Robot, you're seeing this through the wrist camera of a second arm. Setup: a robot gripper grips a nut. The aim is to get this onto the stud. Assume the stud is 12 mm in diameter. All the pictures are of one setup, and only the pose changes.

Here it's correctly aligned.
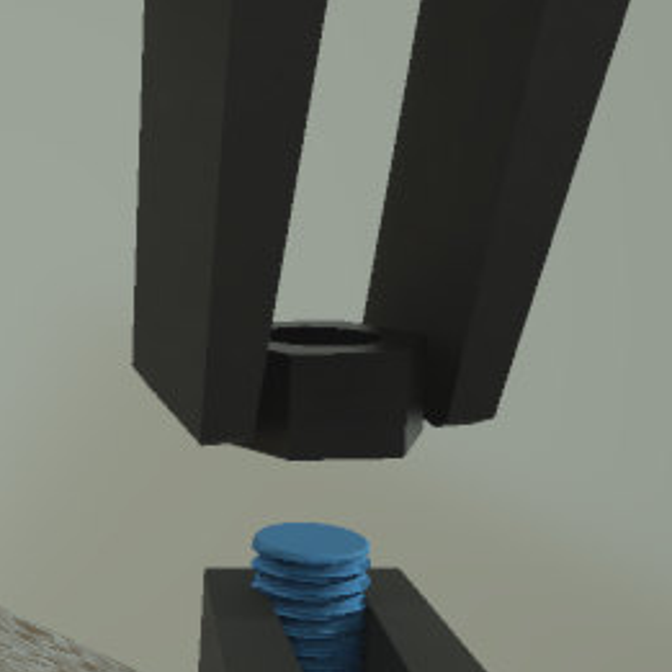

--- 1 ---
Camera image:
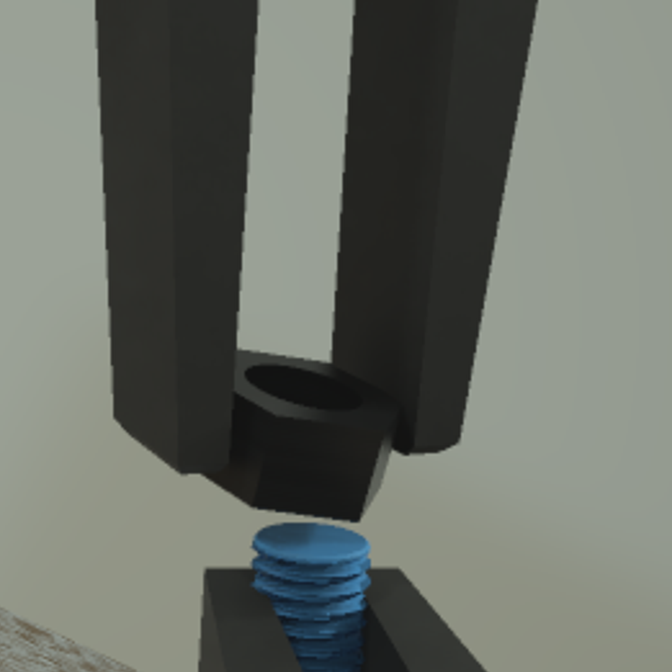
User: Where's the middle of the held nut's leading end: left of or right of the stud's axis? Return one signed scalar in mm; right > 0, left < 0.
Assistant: -3

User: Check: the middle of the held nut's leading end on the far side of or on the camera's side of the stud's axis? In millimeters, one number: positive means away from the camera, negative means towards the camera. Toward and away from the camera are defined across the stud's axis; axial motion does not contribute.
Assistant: 6
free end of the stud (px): [311, 538]
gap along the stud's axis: 5 mm

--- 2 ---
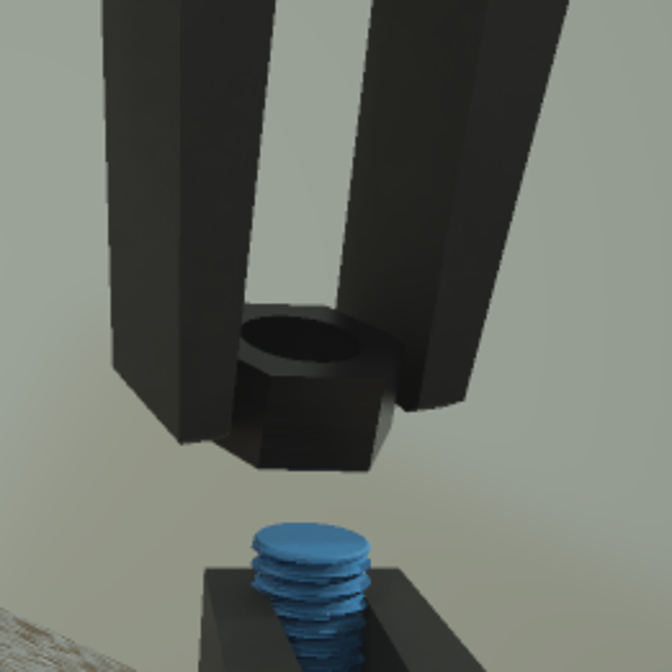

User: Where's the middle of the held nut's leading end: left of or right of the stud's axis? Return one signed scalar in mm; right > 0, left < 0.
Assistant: -3

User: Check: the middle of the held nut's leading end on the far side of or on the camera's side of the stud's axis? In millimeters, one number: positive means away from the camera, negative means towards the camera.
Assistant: 4
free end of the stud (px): [311, 538]
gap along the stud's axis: 10 mm

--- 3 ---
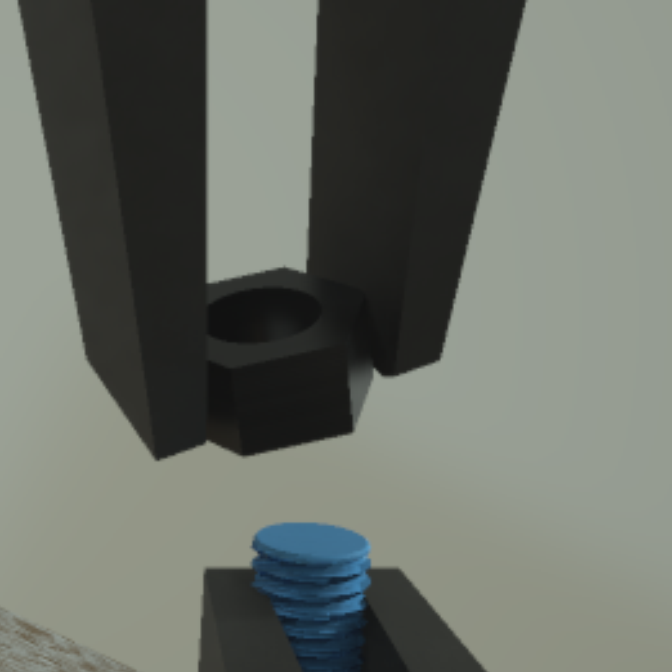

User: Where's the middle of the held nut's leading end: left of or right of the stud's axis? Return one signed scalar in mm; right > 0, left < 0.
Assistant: -5

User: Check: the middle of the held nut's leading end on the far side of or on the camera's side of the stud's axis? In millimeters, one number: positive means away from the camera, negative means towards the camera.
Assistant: 4
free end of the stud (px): [311, 538]
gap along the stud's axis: 13 mm

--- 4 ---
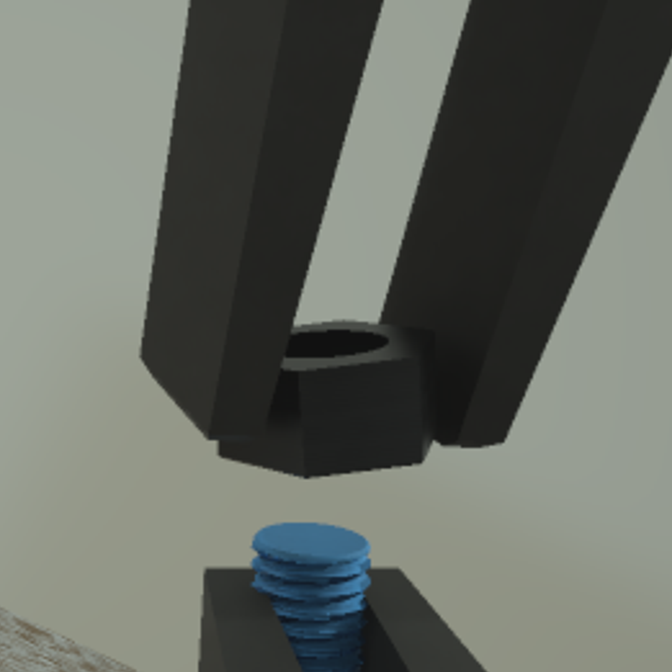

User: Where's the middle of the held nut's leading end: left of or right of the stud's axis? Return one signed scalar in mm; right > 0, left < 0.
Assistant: 1

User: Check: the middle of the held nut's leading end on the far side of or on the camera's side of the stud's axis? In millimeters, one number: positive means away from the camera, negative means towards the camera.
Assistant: -3
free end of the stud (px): [311, 538]
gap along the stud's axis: 11 mm

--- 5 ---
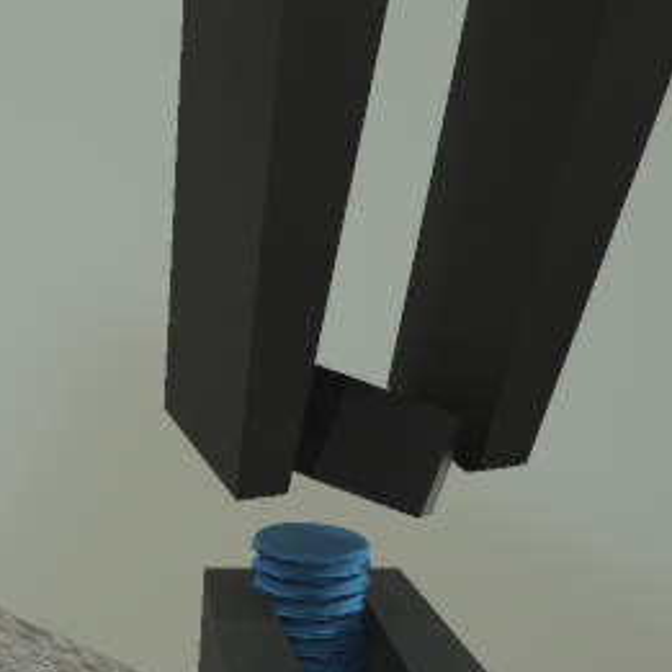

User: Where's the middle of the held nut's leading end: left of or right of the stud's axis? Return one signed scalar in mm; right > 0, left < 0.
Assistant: 2

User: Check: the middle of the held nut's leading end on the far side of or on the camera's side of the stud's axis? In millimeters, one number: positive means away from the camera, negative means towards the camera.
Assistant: -1
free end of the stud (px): [311, 538]
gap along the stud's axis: 7 mm

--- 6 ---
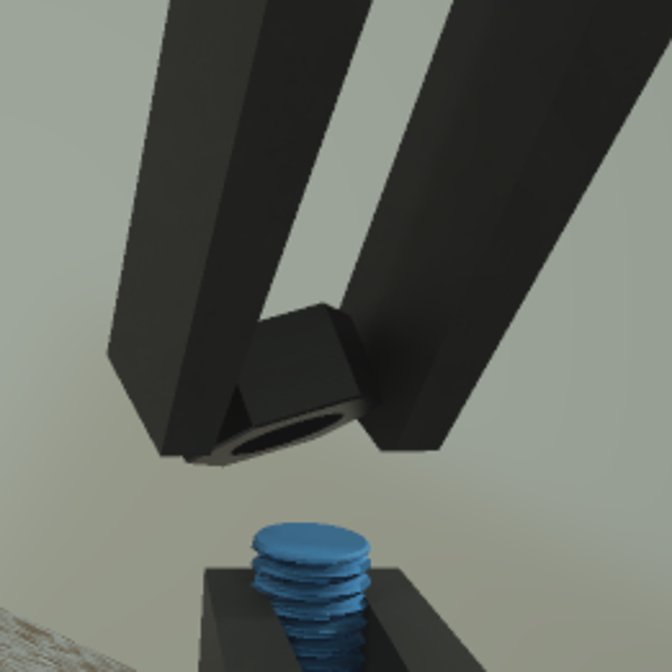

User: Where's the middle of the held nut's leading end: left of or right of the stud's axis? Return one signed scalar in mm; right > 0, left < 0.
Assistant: -3

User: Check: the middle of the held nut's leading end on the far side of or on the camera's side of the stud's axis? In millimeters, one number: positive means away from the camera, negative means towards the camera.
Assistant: 4
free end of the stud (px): [311, 538]
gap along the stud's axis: 10 mm

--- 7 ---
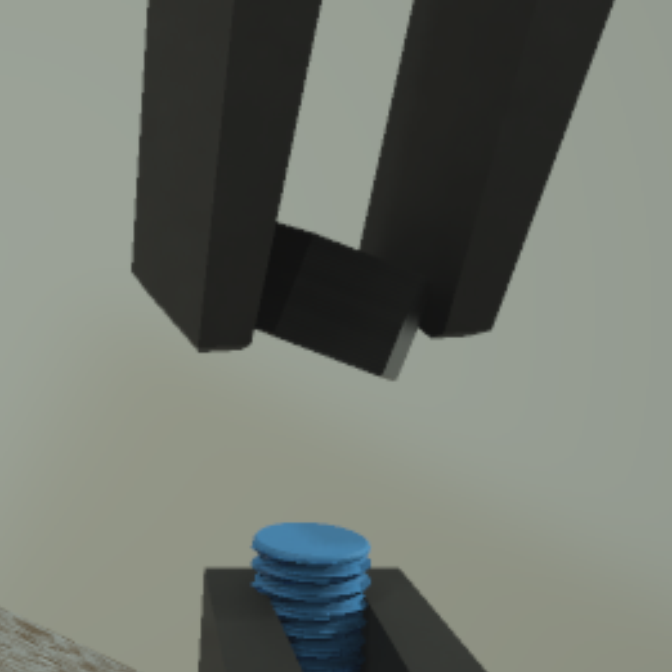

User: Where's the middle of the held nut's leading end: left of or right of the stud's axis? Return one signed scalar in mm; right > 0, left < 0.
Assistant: -2
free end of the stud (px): [311, 538]
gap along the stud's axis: 20 mm
